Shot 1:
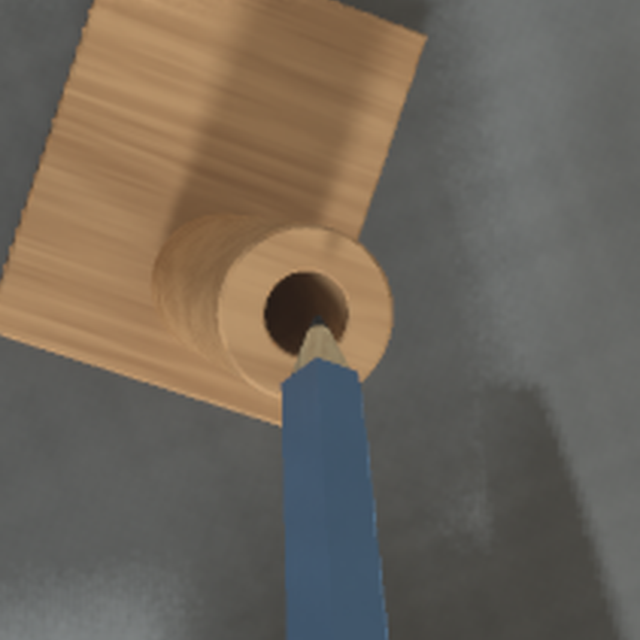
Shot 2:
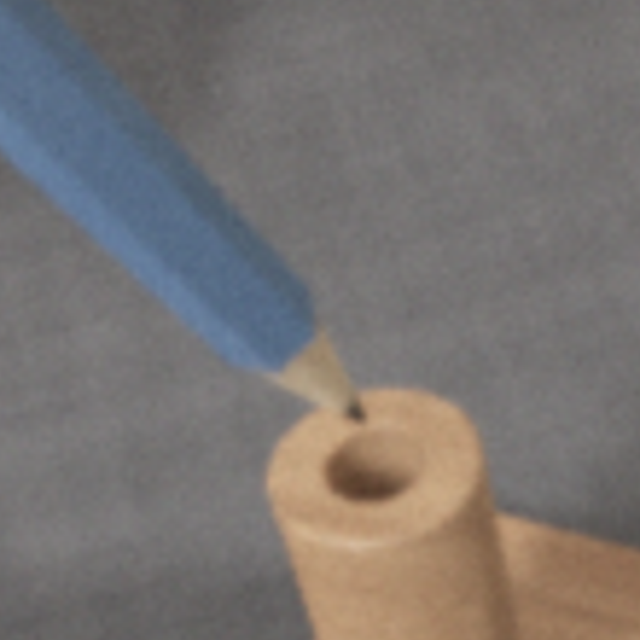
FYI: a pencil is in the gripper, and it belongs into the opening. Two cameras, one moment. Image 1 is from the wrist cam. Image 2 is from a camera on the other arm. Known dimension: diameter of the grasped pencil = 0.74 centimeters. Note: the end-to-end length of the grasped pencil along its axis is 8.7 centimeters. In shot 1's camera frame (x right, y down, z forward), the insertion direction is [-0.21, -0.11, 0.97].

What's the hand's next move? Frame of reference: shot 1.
Swing the pencil's back end 9.6° right and 19.5° up in the image, pivoting on its leading end. Then slide it straight in.
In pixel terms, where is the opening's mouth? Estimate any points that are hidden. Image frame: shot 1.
(307, 314)
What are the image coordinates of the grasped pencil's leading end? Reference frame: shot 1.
(317, 318)
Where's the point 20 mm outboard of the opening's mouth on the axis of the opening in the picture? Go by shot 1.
(354, 330)
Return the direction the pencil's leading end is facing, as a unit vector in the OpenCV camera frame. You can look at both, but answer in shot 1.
[-0.04, -0.43, 0.90]
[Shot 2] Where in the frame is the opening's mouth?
(374, 462)
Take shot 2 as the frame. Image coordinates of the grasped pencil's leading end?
(362, 419)
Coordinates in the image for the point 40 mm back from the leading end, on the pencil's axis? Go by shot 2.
(94, 149)
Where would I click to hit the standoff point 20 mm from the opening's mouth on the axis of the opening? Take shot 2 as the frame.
(322, 271)
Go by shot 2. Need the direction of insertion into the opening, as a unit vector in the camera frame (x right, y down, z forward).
[0.04, 0.67, 0.74]
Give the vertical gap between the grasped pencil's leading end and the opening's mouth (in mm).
5.0 mm
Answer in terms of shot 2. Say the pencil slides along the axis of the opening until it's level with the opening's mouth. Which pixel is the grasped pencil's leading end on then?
(374, 463)
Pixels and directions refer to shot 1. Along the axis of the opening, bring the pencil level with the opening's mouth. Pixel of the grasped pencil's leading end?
(307, 315)
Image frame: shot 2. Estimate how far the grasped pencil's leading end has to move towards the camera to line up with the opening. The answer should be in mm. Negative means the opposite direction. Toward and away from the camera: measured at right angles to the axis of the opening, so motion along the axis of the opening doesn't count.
-0.1
